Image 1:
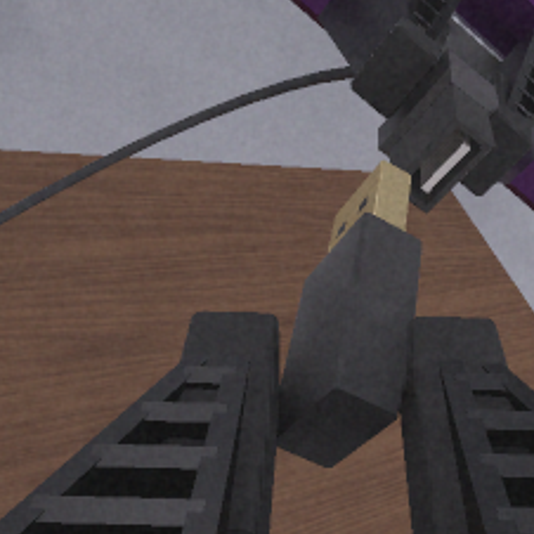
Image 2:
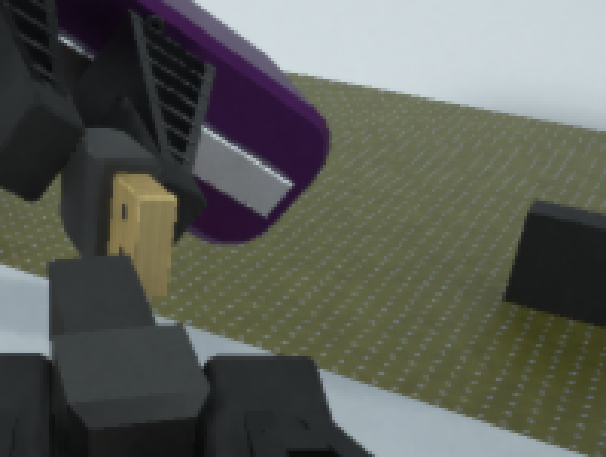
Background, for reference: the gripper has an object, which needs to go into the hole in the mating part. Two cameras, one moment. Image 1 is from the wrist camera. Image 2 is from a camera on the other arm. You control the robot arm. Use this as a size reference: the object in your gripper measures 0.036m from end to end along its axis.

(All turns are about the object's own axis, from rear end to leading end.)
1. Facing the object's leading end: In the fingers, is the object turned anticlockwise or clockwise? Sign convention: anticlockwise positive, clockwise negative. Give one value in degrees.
28
